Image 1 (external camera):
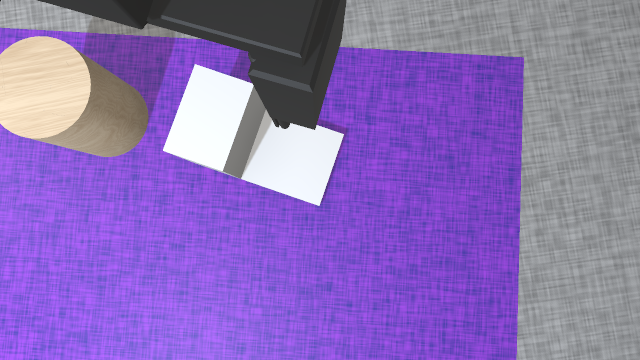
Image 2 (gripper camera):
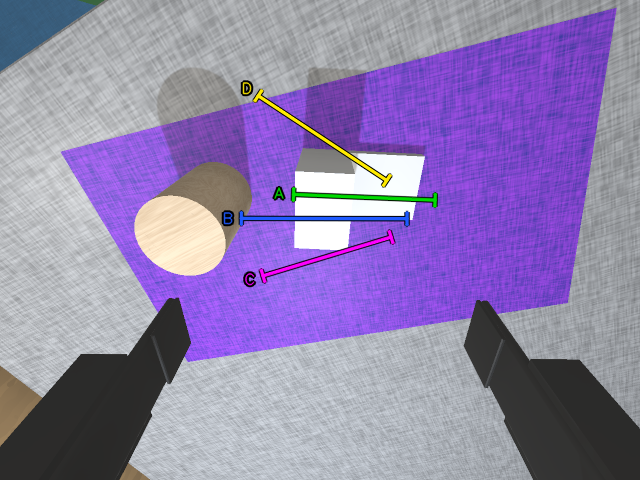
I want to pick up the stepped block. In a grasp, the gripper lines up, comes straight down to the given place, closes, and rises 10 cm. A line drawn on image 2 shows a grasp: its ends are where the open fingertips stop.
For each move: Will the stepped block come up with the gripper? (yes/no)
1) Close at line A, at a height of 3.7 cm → yes
